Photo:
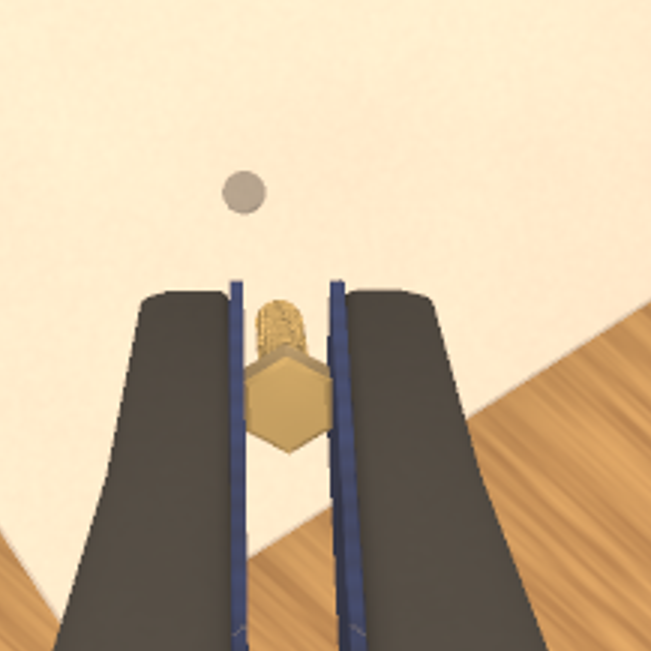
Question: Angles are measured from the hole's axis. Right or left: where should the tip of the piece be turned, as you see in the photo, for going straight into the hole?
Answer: left
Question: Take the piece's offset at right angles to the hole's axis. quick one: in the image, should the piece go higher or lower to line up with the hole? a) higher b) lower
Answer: a
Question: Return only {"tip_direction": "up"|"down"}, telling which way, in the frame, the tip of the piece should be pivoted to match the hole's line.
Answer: {"tip_direction": "down"}
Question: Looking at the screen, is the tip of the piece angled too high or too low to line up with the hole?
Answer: Too high
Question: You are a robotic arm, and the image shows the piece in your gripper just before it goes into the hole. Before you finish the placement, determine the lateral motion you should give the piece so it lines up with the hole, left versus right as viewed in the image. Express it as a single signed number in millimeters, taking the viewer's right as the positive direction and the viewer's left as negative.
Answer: +1 mm
